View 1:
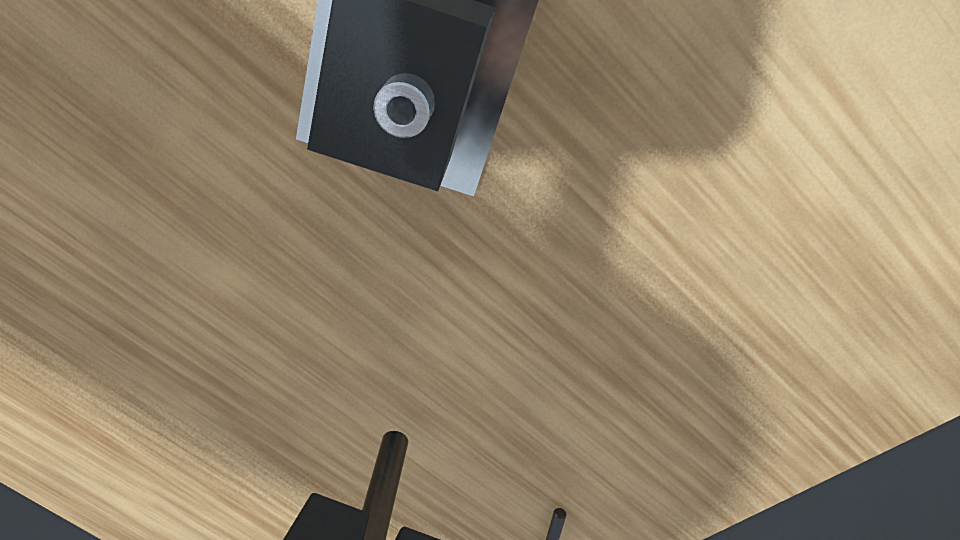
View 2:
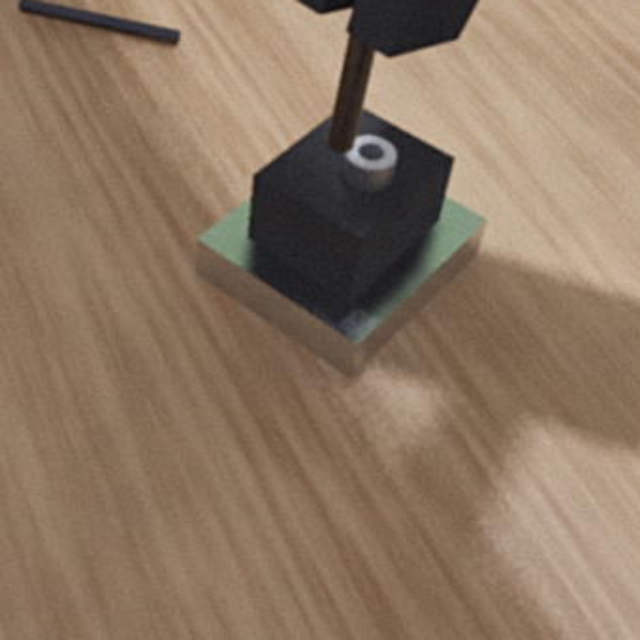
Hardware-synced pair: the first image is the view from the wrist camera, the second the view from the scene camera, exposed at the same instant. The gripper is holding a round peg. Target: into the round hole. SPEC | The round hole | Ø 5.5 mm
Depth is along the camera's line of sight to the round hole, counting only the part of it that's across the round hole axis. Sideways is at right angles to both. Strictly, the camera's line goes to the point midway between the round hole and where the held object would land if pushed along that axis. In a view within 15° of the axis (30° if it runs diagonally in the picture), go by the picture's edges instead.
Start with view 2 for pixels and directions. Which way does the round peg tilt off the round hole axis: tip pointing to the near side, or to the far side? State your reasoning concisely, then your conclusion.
If it were straight, the round peg would be seen about 49° from end-on
It's seen about 52° from end-on
Its rear end leans 52 - 49 = 3° to the far side, so its tip points to the near side
Final answer: near side
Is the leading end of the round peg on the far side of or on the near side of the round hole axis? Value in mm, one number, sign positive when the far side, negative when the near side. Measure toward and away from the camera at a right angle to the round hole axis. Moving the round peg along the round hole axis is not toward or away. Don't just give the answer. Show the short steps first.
View 2: tip at (339, 146), round hole at (371, 151)
View 1: tip at (395, 438), round hole at (401, 111)
Let g be the gap along the axis, d the offset away from view 2's camera, and s the offset to the right in view 2
s ≈ -5.7 mm
In view 2 it looks -0.2 mm out along the axis: 0.76 g + 0.65 d + 0.01 s = -0.2
In view 1 it looks 46.1 mm out along the axis: 0.37 g - 0.63 d - 0.68 s = 46.1
Solving: g = 38.0 mm, d = -44.7 mm
Final answer: -44.7
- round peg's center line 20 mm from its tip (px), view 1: (370, 535)
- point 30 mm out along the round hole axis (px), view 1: (359, 176)
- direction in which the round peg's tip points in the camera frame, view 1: [0.07, -0.48, 0.88]
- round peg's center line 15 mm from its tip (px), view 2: (356, 69)
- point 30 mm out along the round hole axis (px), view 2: (393, 32)
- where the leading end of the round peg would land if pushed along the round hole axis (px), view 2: (314, 303)
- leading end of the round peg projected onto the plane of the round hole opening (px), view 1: (432, 310)
